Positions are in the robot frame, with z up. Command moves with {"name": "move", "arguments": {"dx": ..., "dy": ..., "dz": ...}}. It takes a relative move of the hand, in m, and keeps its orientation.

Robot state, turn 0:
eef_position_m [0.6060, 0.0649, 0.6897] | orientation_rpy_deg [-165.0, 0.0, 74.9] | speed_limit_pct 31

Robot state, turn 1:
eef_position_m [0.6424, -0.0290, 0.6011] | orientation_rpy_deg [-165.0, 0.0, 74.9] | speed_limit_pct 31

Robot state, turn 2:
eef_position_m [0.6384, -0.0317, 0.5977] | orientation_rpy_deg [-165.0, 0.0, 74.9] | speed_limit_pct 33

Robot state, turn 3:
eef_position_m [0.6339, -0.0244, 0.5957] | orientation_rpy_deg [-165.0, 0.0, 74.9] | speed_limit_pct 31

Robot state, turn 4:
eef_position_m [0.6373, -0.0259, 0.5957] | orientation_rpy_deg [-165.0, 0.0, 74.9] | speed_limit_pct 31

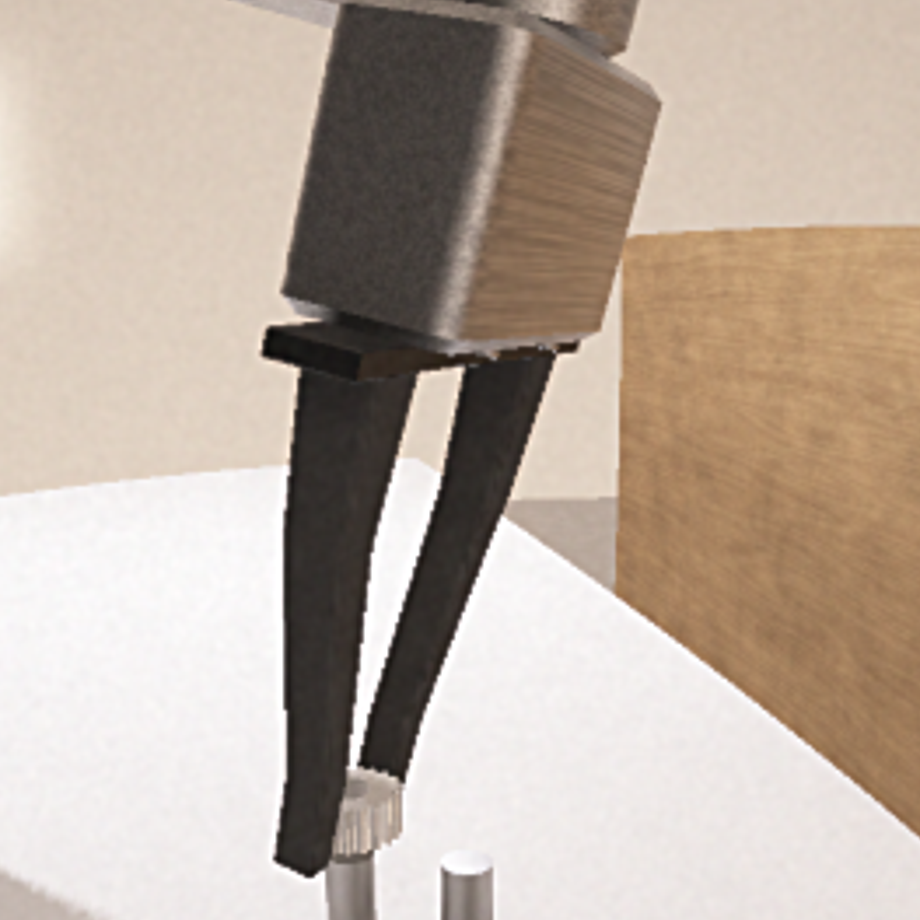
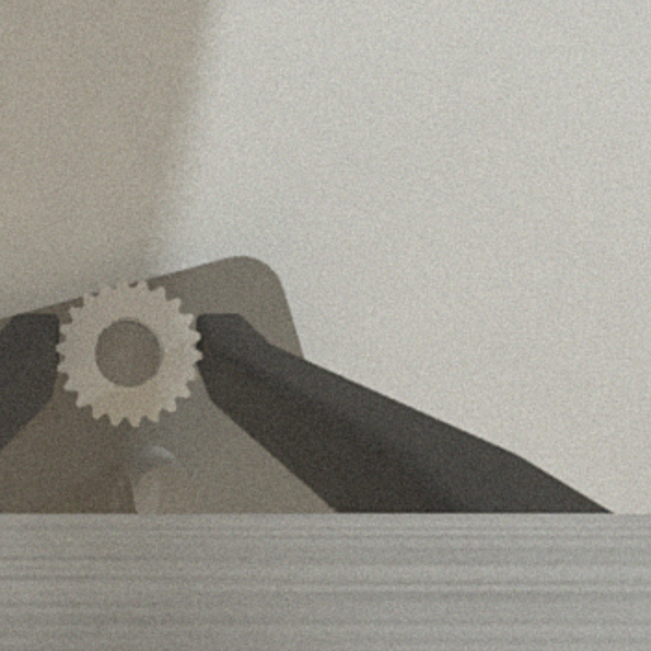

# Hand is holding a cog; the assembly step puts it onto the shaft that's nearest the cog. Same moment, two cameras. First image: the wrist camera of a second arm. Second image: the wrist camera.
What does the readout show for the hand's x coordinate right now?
0.6373 m
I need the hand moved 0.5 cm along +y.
{"name": "move", "arguments": {"dx": 0.0000, "dy": 0.0050, "dz": 0.0000}}
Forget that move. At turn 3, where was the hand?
[0.6339, -0.0244, 0.5957]
